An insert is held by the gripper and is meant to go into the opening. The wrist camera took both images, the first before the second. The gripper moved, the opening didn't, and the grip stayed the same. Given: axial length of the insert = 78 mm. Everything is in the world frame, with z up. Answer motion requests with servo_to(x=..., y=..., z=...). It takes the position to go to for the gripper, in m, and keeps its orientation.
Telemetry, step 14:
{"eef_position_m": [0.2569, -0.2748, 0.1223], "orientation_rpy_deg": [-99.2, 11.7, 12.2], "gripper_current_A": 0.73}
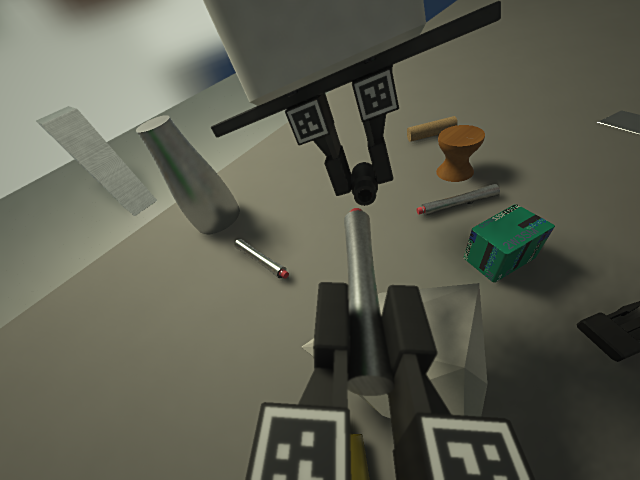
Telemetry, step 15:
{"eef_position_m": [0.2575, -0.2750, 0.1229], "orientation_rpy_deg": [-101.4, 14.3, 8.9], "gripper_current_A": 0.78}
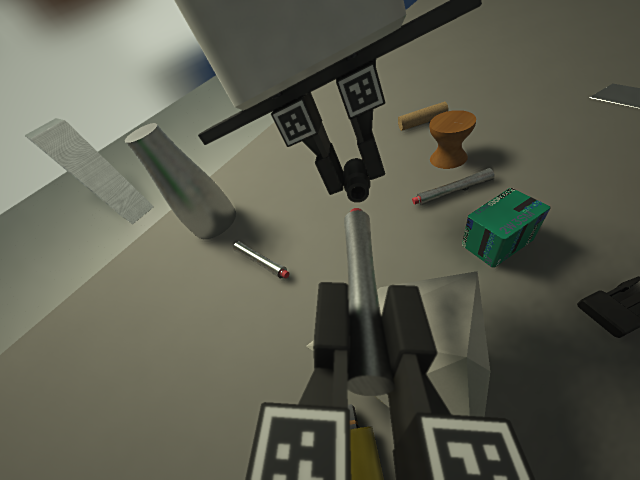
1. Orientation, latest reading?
[-101.4, 14.3, 8.9]

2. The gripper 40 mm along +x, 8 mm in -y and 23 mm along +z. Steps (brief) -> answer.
Now at [0.2575, -0.2750, 0.1229]
Move by [0.0400, -0.0080, 0.0230]
x: 0.2575 + 0.0400 = 0.2975
y: -0.2750 - 0.0080 = -0.2830
z: 0.1229 + 0.0230 = 0.1459
Answer: servo_to(x=0.2975, y=-0.2830, z=0.1459)

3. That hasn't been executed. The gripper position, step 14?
[0.2569, -0.2748, 0.1223]
